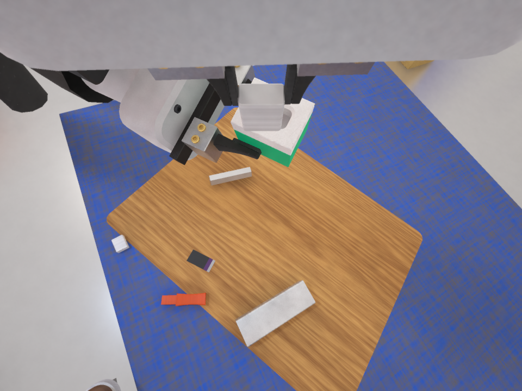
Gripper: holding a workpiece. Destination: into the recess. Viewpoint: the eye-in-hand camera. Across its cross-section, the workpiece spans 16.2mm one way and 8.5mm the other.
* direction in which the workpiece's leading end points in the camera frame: [0.02, 0.18, 0.98]
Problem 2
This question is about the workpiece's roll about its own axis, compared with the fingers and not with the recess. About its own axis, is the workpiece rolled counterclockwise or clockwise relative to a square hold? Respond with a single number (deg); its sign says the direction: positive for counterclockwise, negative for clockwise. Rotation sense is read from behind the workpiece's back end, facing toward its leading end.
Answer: -2
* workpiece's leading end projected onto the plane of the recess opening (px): [264, 139]
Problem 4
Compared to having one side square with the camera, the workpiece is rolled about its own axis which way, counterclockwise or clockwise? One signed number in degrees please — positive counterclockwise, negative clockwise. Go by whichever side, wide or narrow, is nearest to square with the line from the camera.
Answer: -2
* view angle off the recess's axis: 26 degrees
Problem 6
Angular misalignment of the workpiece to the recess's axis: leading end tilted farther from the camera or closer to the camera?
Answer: closer
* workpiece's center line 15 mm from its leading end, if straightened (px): [259, 105]
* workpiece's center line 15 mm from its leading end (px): [261, 103]
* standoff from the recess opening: 20.3 mm
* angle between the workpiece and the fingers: 0 degrees
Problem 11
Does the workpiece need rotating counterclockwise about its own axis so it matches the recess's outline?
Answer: no
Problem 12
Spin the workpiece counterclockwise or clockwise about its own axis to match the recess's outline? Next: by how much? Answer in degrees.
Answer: 27 degrees clockwise
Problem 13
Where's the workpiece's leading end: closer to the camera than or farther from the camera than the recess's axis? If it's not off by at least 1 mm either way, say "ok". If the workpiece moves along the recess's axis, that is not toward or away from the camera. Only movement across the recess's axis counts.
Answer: closer
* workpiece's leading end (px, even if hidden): [262, 122]
